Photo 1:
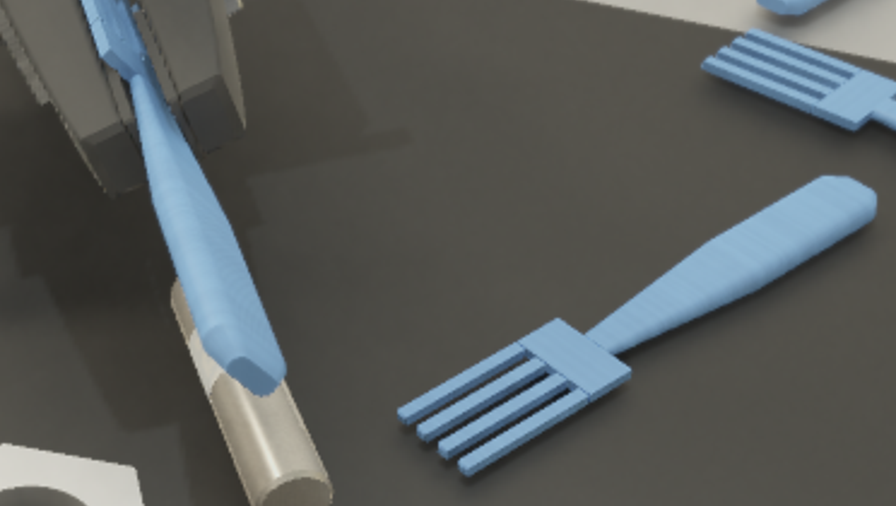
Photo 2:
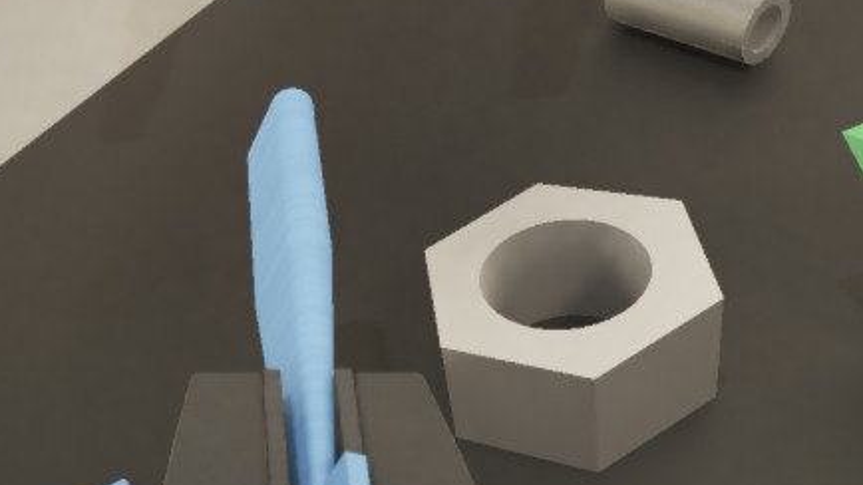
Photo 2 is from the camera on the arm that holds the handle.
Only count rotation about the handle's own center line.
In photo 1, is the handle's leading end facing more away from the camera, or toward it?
Toward
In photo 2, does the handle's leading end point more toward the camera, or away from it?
Away
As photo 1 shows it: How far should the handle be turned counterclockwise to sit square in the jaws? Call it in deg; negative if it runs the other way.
-20.0
